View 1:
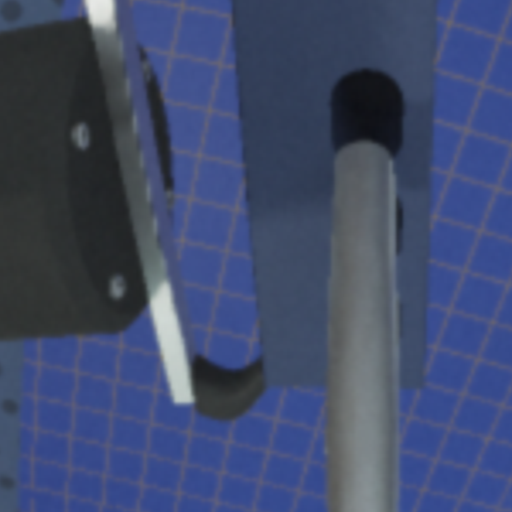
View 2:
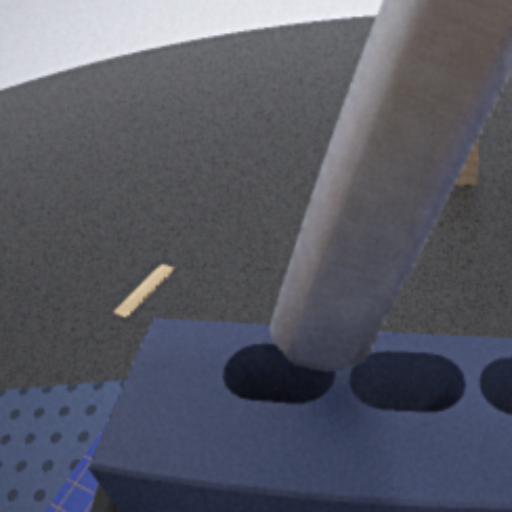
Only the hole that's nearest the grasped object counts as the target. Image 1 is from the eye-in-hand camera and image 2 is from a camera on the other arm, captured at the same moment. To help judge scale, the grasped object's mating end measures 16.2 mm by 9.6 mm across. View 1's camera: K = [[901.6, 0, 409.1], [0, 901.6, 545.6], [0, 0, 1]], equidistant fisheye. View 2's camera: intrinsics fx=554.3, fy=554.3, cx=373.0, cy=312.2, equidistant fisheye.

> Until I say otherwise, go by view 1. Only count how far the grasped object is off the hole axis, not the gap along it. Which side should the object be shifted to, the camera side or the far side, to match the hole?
The camera side, 6.2 mm.

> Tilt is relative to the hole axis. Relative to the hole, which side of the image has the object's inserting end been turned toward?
Left

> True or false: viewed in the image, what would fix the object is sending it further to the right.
False

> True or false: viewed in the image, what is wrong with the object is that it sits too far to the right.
True

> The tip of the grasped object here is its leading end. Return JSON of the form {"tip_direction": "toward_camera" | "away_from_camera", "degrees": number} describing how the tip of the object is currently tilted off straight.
{"tip_direction": "toward_camera", "degrees": 18}

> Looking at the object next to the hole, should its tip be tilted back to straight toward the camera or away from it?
Its tip should be tilted back away from the camera.

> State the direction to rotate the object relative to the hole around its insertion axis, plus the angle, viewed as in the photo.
clockwise, 5°

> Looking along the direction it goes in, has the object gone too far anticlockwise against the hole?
Yes

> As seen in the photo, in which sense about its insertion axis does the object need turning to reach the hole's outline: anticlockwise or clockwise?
clockwise
